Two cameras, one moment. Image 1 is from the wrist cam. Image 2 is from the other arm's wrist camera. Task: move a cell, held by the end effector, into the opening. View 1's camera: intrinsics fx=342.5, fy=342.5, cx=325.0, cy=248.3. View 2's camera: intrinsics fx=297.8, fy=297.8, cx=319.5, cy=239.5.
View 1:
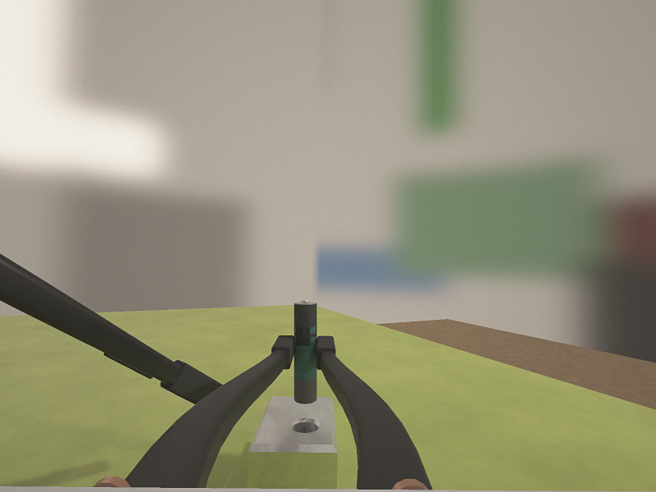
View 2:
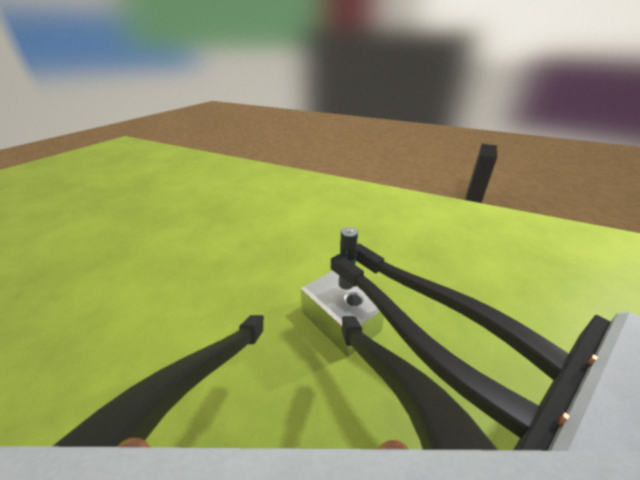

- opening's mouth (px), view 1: (305,425)
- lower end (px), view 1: (305,399)
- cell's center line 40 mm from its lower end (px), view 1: (305,311)
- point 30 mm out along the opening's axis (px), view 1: (306,354)
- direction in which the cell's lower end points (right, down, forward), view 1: [0.00, 1.00, -0.03]
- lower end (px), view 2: (346,284)
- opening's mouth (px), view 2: (353,298)
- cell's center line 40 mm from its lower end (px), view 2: (349,236)
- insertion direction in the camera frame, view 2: [0.00, 0.82, 0.57]
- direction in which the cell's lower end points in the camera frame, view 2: [0.01, 0.81, 0.59]
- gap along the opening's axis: 7.7 mm
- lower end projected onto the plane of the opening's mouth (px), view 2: (345,292)
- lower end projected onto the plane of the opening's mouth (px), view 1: (305,417)
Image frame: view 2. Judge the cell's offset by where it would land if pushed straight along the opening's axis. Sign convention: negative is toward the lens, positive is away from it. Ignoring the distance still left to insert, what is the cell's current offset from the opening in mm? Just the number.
5.0
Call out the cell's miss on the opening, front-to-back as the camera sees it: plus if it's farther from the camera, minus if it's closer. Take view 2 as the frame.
+5.0 mm
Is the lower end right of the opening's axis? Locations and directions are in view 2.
no
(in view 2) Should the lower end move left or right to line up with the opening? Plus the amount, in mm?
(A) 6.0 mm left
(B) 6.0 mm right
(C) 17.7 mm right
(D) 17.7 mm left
B
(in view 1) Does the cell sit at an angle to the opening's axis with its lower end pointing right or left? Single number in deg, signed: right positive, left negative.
+1.2
